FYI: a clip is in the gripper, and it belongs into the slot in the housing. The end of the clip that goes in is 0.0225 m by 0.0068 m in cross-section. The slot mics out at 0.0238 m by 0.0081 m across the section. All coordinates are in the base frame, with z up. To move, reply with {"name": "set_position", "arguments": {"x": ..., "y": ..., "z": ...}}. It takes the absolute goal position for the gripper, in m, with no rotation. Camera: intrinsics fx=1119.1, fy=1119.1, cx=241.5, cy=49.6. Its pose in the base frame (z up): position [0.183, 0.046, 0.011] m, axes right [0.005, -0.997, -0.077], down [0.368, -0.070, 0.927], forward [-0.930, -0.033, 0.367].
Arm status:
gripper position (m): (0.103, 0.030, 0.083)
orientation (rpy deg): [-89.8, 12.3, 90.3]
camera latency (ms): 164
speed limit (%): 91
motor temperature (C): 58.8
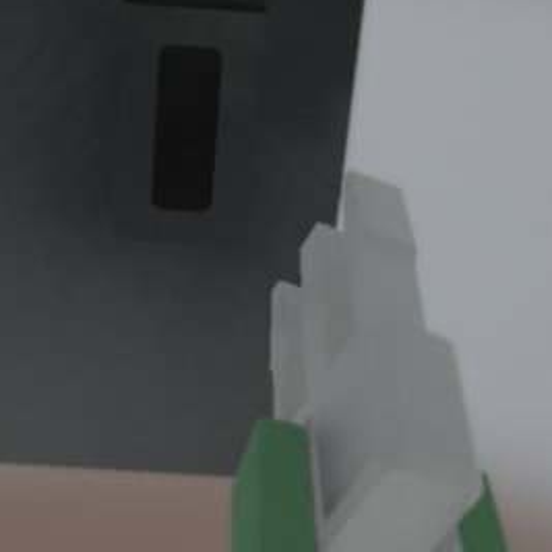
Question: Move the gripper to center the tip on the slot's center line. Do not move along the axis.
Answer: {"name": "set_position", "arguments": {"x": 0.103, "y": 0.048, "z": 0.080}}

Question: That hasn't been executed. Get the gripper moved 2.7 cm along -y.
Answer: {"name": "set_position", "arguments": {"x": 0.103, "y": 0.003, "z": 0.083}}

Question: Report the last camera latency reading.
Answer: 164 ms
